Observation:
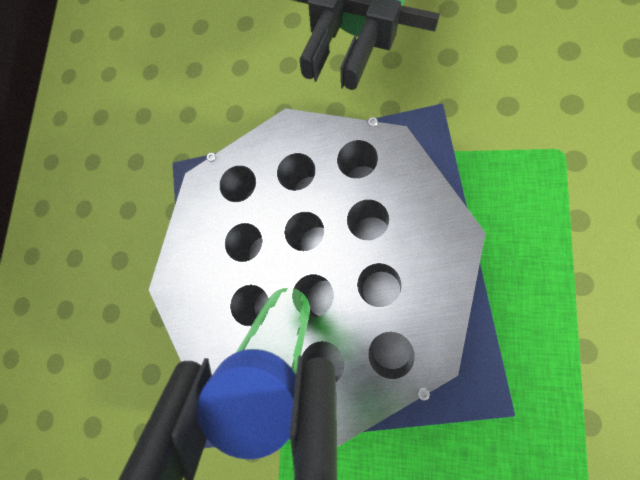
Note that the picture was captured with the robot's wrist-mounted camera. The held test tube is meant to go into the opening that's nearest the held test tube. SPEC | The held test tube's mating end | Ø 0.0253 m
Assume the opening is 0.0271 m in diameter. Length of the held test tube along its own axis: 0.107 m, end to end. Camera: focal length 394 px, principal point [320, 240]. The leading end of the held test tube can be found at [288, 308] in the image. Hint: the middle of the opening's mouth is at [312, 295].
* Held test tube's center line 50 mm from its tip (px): [274, 342]
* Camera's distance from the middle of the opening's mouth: 25.1 cm
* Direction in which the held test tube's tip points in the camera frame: [0.04, -0.13, 0.99]
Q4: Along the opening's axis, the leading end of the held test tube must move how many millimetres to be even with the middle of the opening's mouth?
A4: Unclear when looking along the axis: roughly 5 to 31 mm. A side view would help.
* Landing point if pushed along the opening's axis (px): [297, 309]
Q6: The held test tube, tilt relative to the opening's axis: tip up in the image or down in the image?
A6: Up
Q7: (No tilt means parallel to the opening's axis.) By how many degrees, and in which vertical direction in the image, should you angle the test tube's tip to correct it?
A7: 18.5° down
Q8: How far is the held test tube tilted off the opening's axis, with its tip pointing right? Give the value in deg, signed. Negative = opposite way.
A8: -7.6
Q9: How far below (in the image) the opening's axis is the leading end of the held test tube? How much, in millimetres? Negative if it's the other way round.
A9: 8.7
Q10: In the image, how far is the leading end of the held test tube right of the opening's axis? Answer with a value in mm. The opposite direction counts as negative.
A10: -9.6
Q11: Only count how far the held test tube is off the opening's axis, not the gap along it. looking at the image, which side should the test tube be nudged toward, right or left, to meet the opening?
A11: right
